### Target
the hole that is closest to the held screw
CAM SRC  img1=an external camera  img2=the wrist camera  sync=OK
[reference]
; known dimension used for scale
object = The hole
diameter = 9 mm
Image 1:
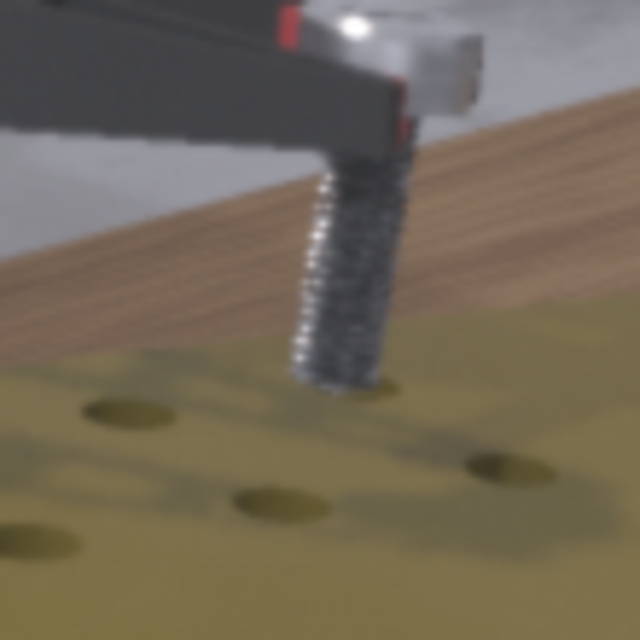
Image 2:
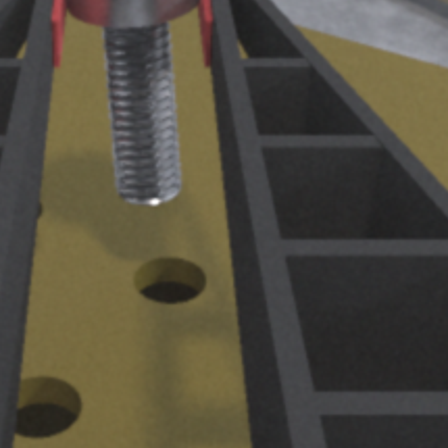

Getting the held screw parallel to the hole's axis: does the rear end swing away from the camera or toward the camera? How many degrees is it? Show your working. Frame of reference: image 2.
Tip at (149, 189)
20 mm back along its center line: (136, 37)
If it were straight, that would be at (150, 42)
The difference has a component of 4.9 px away from the camera
At about 4.01 px/mm, that's 4.9 / 4.01 = 1.2 mm
Its rear end leans asin(1.2 / 20) = 3° that way, so its tip points toward the camera
So: Toward, 3 degrees
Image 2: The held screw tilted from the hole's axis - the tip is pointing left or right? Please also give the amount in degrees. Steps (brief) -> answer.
Tip at (149, 189)
20 mm back along its center line: (136, 37)
If it were straight, that would be at (150, 42)
The difference has a component of 13.7 px left
At about 8.77 px/mm, that's 13.7 / 8.77 = 1.6 mm
Its rear end leans asin(1.6 / 20) = 5° that way, so its tip points right
So: Right, 5 degrees
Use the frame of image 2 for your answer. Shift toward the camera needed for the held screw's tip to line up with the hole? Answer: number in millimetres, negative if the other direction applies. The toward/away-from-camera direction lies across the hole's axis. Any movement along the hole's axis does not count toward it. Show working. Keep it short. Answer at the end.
Image 2: tip at (149, 189), hole at (169, 279)
Image 1: tip at (333, 382), hole at (281, 504)
Let g be the gap along the axis, d the offset away from image 2's camera, and s the offset to the right in image 2
s ≈ -2.7 mm
In image 2 it looks 10.4 mm out along the axis: 0.78 g + 0.62 d + 0.01 s = 10.4
In image 1 it looks 3.8 mm across the axis (right is positive): 0.93 d - 0.38 s = 3.8
Solving: g = 11.0 mm, d = 3.0 mm
So: 3.0
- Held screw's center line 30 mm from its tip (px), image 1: (391, 25)
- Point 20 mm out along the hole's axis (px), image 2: (172, 139)
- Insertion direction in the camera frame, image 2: [0.00, 0.91, 0.41]
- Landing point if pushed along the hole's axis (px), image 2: (148, 264)
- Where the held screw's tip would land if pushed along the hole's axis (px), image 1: (324, 503)
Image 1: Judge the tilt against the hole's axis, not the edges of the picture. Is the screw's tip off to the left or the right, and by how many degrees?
The left, 5°
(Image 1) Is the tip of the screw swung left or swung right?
It's swung left.
